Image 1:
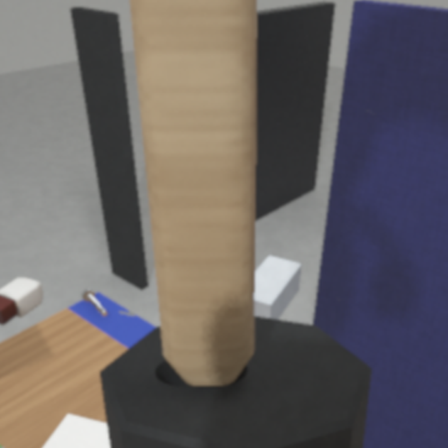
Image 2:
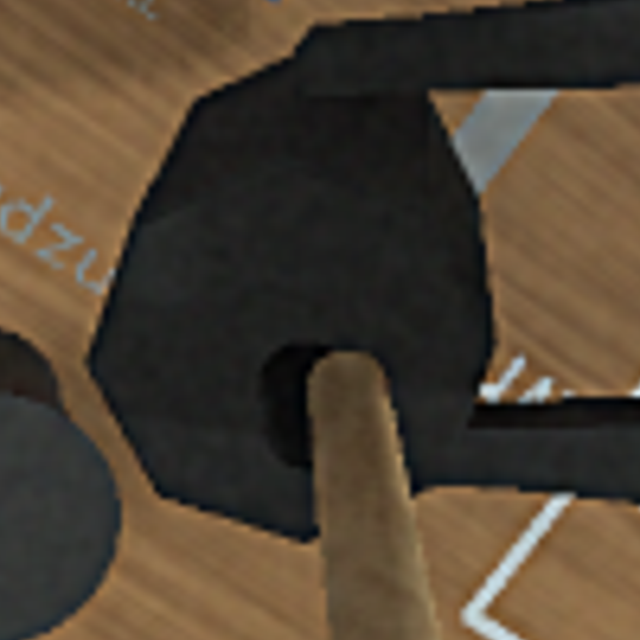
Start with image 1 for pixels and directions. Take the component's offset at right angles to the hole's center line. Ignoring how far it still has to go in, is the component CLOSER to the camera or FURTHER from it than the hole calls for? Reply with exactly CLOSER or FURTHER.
CLOSER
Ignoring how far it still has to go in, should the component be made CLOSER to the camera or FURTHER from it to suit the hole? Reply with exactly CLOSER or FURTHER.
FURTHER
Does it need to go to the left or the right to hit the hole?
left
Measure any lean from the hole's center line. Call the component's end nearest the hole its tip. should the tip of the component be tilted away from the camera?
no
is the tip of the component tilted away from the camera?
yes
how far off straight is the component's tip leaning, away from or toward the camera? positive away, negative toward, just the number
+5°
